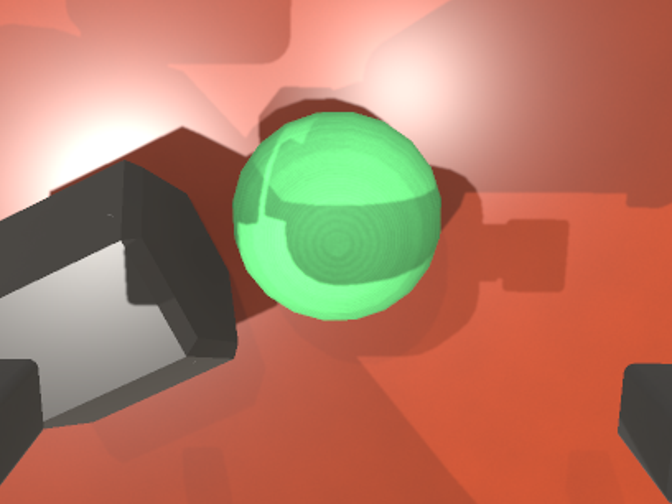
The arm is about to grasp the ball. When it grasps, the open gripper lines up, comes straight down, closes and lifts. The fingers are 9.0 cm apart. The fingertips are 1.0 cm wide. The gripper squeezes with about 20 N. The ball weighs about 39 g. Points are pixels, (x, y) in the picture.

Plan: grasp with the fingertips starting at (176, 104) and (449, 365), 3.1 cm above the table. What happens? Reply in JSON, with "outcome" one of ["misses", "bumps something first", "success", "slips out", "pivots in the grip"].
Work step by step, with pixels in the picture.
Way in: clear.
The fingers overlap it by 1.9 cm from their tips.
Width at the pads: 4.7 cm
Once gripped, the pads press on it about 15° from head-on.
Weight: about 39 g
Center of mass: (336, 214), 0.6 cm horizontally from the middle of where it's gripped
The pads can hold that.
Answer: {"outcome": "success"}
